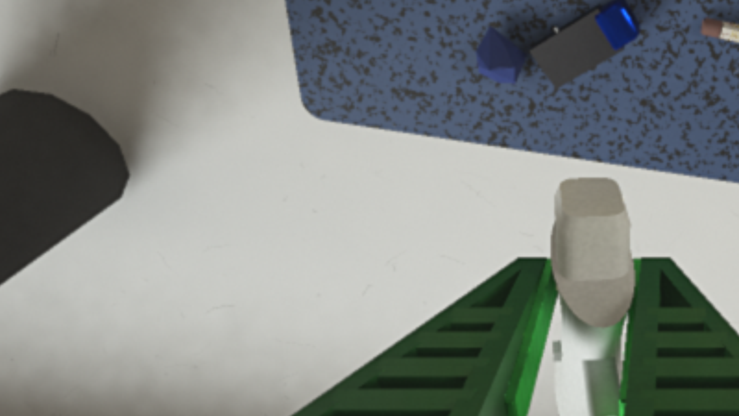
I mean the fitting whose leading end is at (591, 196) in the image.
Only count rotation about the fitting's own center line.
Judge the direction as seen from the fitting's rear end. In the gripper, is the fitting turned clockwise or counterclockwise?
clockwise
